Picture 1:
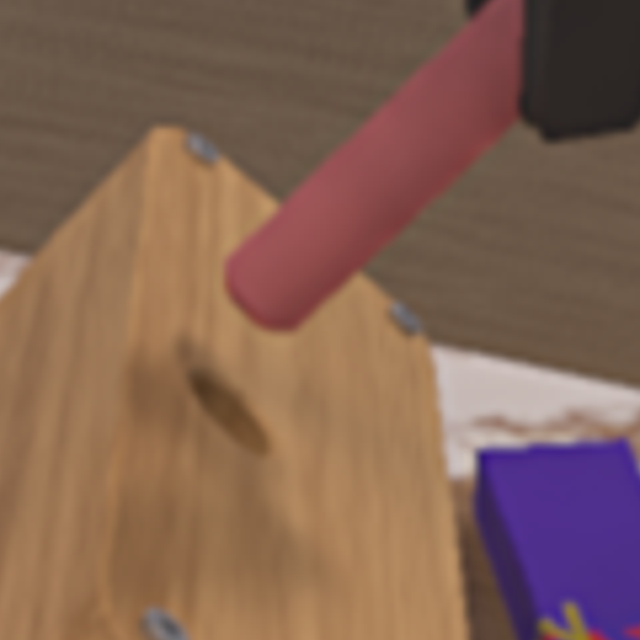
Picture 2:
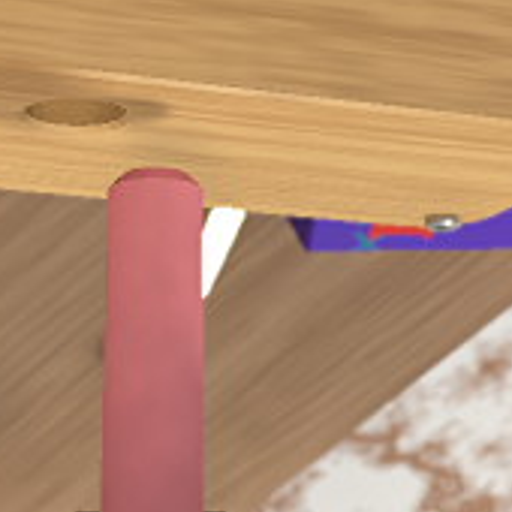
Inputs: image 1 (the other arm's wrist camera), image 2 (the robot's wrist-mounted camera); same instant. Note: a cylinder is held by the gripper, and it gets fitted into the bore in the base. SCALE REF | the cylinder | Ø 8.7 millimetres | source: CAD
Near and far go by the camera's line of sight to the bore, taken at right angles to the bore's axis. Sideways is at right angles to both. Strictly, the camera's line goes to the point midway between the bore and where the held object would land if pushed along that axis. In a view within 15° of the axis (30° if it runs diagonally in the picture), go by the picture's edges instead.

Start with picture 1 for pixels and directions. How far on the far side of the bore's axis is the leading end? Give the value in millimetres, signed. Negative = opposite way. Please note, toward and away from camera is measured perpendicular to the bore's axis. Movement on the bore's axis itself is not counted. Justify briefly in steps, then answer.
Picture 1: leading end at [249, 306], bore at [234, 412]
Picture 2: leading end at [155, 175], bore at [75, 116]
Let g be the gap along the axis, d the offset away from picture 1's camera, and s the offset to the right in picture 1
s ≈ -5.5 mm
In picture 1 it looks 7.4 mm out along the axis: 0.94 g + 0.34 d = 7.4
In picture 2 it looks 7.4 mm across the axis (right is positive): 0.83 d - 0.56 s = 7.4
Solving: g = 6.0 mm, d = 5.2 mm
Answer: 5.2
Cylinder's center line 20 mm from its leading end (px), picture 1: [412, 149]
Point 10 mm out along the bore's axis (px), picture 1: [313, 332]
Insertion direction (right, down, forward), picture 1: [-0.65, 0.65, 0.38]
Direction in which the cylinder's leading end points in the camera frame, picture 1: [-0.67, 0.63, 0.38]
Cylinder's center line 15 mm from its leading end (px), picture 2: [153, 341]
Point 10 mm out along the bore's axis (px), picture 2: [73, 221]
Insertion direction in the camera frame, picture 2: [0.00, -0.93, 0.37]
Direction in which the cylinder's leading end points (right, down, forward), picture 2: [0.01, -0.94, 0.35]
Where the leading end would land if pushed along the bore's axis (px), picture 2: [155, 112]
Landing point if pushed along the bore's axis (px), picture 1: [203, 352]
